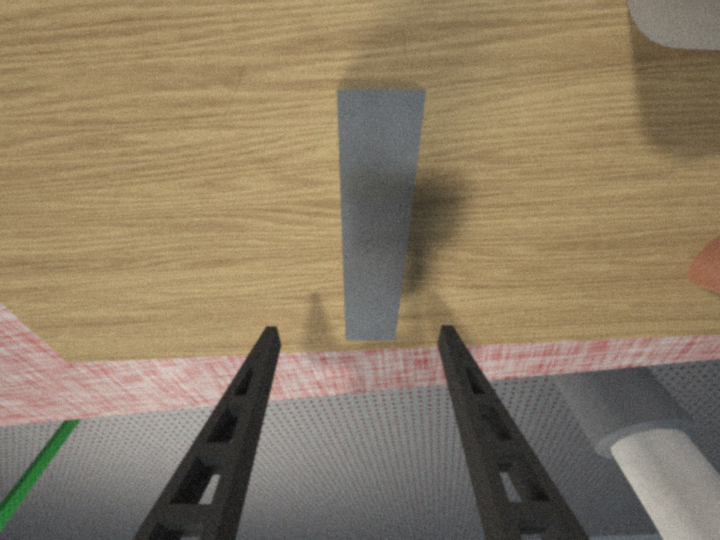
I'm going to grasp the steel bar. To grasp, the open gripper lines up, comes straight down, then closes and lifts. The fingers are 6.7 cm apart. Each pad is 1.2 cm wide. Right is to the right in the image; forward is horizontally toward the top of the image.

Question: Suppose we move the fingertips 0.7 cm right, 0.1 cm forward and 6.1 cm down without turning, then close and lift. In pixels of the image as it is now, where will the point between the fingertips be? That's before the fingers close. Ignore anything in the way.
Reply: [371, 250]

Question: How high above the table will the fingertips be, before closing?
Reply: 0.4 cm

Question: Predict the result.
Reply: It's held firmly, and lifts cleanly.

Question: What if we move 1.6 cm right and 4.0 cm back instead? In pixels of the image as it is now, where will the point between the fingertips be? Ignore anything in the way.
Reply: [391, 387]

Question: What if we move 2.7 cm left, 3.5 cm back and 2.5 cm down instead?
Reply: [310, 342]

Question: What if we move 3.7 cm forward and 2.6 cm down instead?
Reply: [359, 226]

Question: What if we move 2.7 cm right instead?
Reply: [423, 334]

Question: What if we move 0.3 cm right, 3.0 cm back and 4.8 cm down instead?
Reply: [364, 304]

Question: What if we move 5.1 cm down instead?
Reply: [359, 262]

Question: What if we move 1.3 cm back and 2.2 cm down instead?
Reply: [359, 317]

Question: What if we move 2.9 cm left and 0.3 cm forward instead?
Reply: [290, 331]
